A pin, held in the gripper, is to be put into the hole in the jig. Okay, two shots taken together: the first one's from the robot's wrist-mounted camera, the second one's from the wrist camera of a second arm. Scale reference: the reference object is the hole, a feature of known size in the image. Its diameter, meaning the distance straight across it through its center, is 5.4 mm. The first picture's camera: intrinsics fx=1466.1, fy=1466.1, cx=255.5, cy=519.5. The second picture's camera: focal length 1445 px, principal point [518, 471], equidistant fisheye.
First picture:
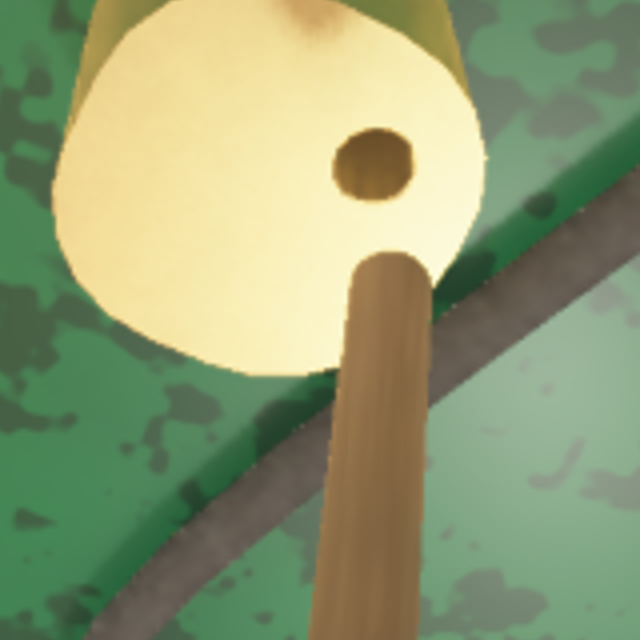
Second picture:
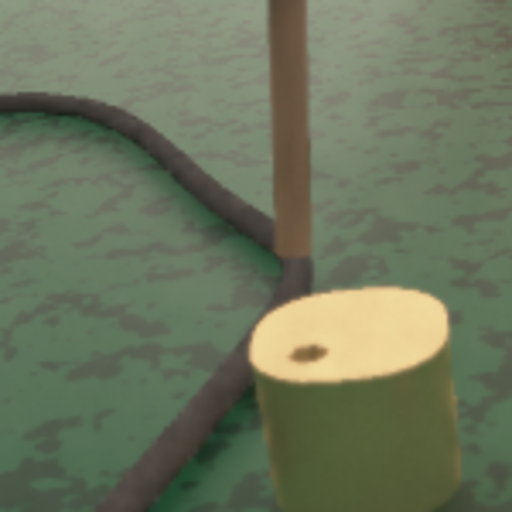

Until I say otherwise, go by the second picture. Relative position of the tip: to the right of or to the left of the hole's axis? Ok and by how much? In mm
Right, 0.1 mm

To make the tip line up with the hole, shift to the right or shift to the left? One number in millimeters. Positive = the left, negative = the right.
+0.1

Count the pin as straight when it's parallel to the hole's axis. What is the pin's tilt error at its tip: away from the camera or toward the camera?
The tip is off by 3° toward the camera.

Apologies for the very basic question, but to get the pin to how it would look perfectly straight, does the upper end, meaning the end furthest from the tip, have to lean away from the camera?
No

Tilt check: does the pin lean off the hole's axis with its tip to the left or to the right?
Left

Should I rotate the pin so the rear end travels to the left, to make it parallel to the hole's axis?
Yes

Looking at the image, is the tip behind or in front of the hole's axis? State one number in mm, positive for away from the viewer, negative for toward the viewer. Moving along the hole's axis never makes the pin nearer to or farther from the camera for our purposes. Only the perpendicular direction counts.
-0.2

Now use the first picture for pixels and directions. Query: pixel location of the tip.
[390, 285]

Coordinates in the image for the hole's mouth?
[374, 167]

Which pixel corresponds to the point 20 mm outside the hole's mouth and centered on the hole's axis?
[396, 336]

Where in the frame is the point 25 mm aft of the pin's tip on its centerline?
[367, 581]

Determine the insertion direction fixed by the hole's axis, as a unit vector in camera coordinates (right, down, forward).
[0.00, -0.66, 0.76]

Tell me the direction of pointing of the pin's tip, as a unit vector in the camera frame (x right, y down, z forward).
[0.11, -0.66, 0.74]

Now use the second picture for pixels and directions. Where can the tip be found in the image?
[294, 251]

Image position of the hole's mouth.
[308, 353]

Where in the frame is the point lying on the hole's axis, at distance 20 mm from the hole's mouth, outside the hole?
[288, 215]

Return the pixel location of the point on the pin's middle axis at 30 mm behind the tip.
[287, 24]

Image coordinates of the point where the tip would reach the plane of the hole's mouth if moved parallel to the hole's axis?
[309, 353]

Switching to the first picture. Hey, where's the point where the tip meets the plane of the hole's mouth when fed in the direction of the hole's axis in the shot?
[375, 164]
